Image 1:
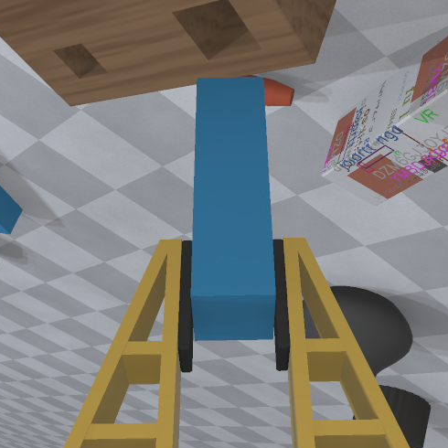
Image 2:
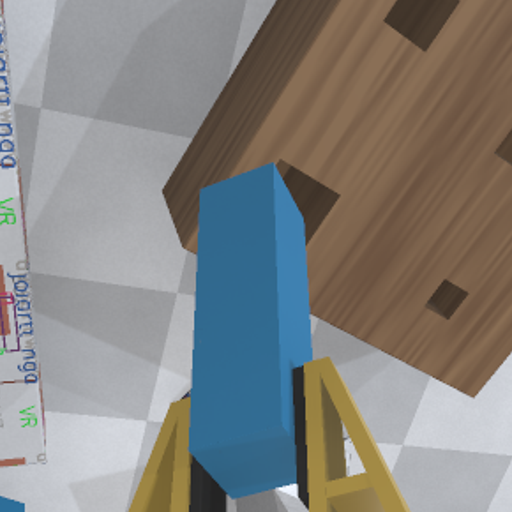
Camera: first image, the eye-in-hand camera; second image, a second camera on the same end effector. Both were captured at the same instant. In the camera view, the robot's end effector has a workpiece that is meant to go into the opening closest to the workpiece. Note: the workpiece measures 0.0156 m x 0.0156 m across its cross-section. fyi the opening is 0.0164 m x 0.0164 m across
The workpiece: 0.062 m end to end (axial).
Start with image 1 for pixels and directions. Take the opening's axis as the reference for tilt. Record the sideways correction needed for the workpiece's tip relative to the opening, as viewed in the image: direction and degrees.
Right, 14°
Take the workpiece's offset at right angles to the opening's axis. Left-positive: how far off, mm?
-9.5 mm
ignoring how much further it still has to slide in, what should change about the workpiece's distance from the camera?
make it closer
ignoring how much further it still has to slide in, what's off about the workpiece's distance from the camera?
it's too far
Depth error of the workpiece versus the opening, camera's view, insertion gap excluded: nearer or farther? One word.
farther
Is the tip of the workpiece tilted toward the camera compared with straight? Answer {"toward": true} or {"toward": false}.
{"toward": false}
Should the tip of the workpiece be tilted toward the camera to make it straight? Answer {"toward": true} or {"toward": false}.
{"toward": true}
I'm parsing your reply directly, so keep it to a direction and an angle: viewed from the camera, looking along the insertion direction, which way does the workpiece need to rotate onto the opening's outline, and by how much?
counterclockwise 30°
